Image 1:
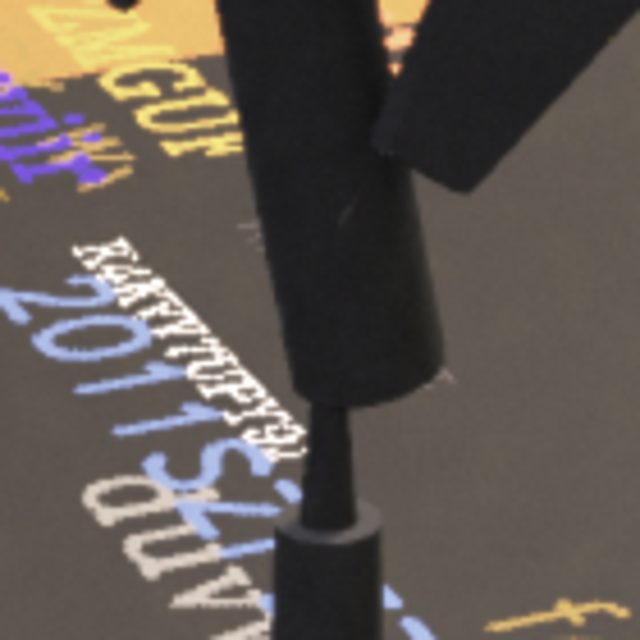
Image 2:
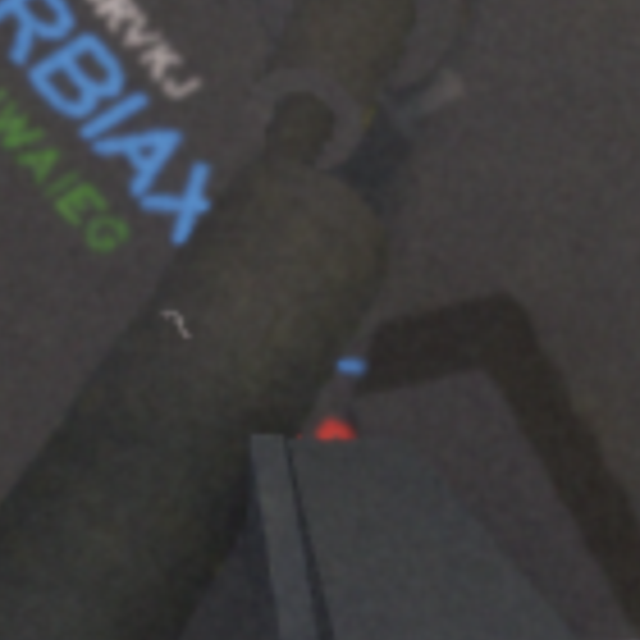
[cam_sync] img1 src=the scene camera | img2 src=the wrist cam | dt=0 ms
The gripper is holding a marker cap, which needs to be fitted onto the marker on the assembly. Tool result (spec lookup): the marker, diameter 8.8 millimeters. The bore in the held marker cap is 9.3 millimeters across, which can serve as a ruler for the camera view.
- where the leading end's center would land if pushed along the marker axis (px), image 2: (312, 213)
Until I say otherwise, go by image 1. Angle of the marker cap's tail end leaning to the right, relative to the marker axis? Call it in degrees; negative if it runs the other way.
-10.6
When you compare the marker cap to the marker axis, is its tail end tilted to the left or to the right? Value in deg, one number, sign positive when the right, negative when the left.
-10.6
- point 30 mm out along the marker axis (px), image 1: (332, 9)
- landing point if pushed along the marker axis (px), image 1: (369, 396)
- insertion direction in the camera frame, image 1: [-0.03, 0.96, 0.27]
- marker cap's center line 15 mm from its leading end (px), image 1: (333, 188)
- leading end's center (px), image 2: (305, 232)
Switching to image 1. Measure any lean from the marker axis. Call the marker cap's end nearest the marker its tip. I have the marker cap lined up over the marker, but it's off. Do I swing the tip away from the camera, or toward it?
Toward the camera.
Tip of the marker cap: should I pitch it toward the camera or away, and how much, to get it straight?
Toward, 2.8°
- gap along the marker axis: 2.0 mm
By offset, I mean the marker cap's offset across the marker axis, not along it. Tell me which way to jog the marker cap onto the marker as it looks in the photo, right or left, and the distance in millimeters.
Left, 3.0 millimeters
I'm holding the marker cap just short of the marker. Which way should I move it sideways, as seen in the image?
Left.
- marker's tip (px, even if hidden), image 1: (329, 391)
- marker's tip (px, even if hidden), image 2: (264, 205)
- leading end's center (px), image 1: (370, 371)
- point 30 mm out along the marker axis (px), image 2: (116, 528)
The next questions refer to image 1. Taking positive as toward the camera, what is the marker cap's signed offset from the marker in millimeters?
+1.0 mm
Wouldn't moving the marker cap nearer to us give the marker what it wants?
No
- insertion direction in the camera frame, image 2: [0.36, -0.43, 0.83]
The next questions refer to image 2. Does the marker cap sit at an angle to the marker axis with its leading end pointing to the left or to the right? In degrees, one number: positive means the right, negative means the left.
6.7
